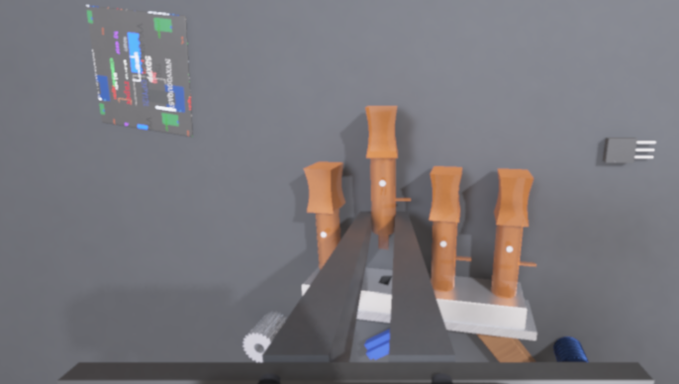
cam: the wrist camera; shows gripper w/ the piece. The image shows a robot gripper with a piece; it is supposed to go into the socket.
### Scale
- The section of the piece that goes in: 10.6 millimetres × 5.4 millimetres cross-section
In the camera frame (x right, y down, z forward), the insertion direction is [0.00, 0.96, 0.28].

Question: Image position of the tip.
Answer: (384, 245)
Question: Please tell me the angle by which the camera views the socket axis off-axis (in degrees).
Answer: 60.3 degrees
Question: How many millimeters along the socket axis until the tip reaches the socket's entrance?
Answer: 22 mm
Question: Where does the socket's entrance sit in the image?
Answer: (385, 279)
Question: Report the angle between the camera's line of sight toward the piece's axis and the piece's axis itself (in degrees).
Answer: 65.6 degrees
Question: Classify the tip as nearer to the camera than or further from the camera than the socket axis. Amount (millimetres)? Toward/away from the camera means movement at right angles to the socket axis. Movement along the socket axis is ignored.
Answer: nearer, 2 mm
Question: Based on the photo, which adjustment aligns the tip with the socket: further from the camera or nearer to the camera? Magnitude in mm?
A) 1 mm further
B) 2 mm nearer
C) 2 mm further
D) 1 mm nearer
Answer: C
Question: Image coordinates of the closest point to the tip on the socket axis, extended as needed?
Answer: (384, 244)
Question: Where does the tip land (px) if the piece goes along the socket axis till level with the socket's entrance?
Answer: (384, 281)
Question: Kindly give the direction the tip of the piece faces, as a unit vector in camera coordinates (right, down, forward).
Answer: [0.00, 0.96, 0.28]
